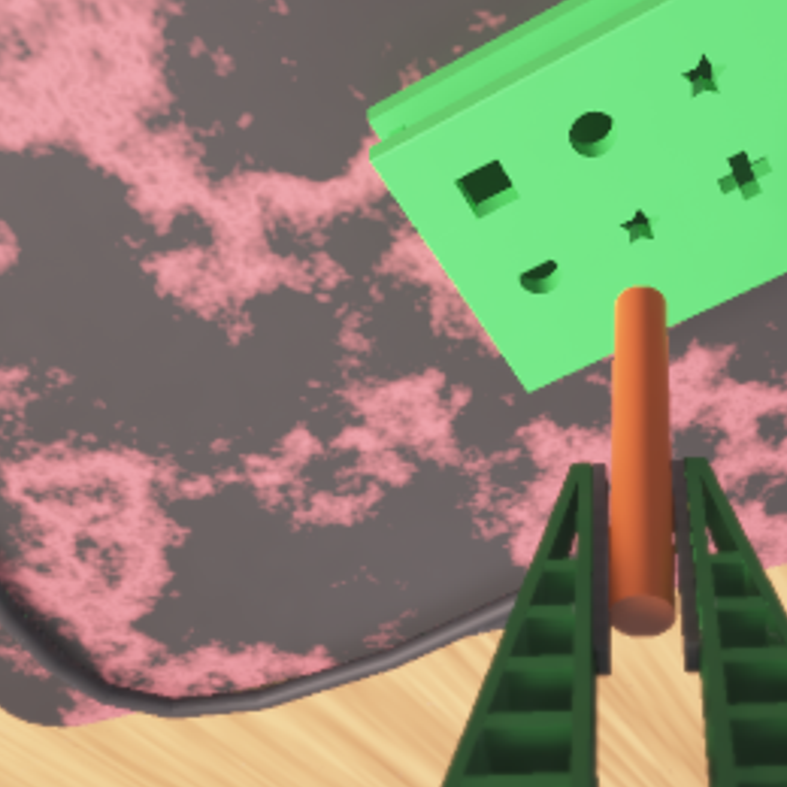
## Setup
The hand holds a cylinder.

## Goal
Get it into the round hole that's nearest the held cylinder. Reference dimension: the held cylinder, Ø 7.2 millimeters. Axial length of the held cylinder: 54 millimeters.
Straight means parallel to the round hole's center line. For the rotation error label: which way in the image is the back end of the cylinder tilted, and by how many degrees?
Left, 10°
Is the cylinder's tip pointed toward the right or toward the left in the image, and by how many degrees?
Toward the right, 10°
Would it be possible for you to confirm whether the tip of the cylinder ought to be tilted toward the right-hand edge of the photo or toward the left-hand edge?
It ought to be tilted toward the left-hand edge.
